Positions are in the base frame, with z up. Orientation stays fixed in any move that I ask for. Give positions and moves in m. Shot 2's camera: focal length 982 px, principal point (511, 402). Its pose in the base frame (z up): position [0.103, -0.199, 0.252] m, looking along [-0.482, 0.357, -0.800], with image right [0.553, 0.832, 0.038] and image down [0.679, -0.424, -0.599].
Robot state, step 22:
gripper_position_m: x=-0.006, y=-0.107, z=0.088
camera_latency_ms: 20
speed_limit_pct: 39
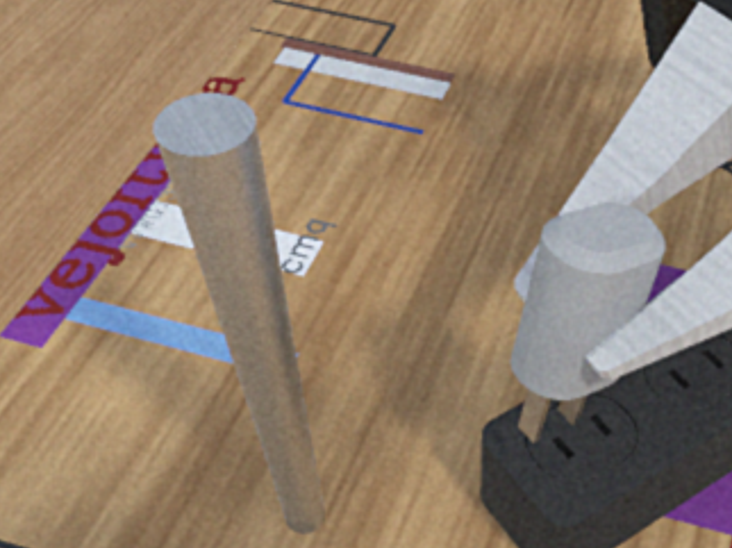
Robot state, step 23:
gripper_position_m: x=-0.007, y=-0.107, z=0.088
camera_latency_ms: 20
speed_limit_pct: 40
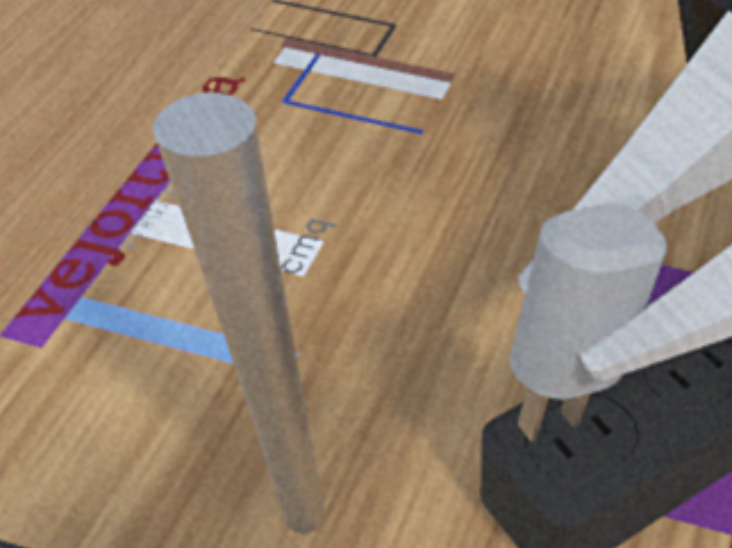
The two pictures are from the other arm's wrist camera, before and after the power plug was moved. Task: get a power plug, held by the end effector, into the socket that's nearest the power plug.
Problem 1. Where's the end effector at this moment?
x=-0.007, y=-0.107, z=0.088

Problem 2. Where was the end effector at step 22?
x=-0.006, y=-0.107, z=0.088

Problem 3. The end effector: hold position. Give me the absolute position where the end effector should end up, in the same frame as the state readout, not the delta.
x=-0.007, y=-0.107, z=0.088
